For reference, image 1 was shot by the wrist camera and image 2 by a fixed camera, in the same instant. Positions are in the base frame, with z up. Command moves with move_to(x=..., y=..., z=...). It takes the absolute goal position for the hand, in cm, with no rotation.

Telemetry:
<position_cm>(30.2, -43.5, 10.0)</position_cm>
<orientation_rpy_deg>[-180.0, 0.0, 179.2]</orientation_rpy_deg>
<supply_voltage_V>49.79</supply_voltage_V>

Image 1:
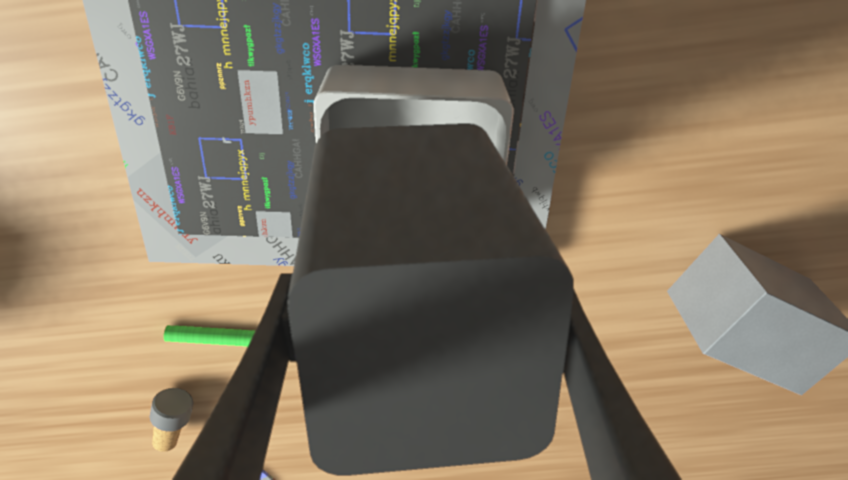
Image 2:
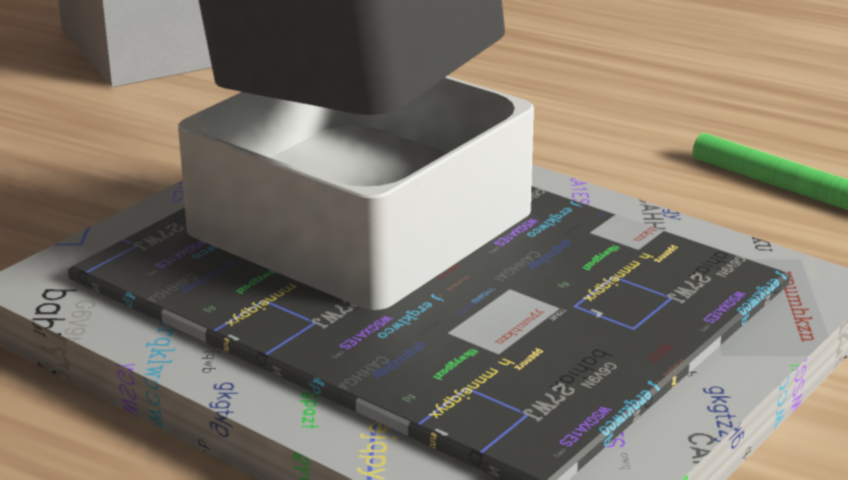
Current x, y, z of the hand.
(30.2, -43.5, 10.0)
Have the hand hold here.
move_to(x=30.2, y=-43.5, z=10.0)
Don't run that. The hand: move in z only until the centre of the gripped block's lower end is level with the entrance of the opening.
move_to(x=30.2, y=-43.5, z=8.6)
